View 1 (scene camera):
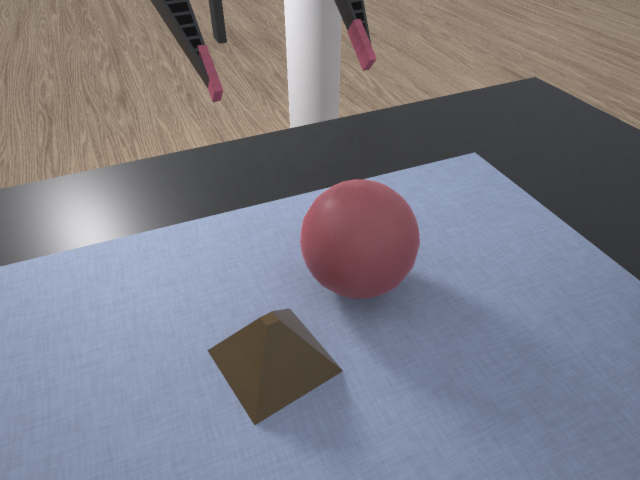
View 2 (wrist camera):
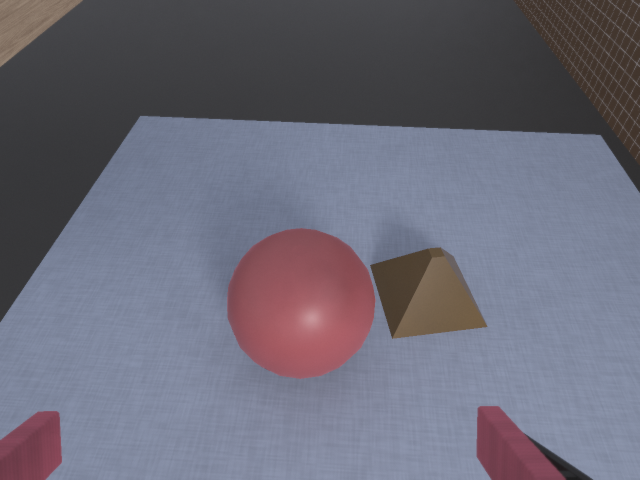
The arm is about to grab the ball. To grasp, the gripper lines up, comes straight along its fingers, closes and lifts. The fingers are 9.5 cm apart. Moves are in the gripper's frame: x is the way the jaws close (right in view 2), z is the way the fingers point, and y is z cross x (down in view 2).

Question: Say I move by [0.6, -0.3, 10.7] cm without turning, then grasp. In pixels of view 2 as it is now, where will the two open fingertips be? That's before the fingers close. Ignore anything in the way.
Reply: [201, 312] and [407, 310]

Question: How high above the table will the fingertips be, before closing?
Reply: 2.6 cm

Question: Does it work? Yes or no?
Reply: Yes

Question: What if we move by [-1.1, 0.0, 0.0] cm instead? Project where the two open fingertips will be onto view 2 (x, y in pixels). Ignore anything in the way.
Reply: [11, 437] and [427, 432]

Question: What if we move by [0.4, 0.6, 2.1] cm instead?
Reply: [118, 417] and [462, 413]

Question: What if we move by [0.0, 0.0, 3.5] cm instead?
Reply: [124, 378] and [435, 375]

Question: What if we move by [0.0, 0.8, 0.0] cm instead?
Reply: [63, 471] and [475, 465]

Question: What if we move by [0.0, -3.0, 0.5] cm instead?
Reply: [68, 303] and [470, 299]

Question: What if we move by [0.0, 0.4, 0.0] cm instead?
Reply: [62, 451] and [475, 446]
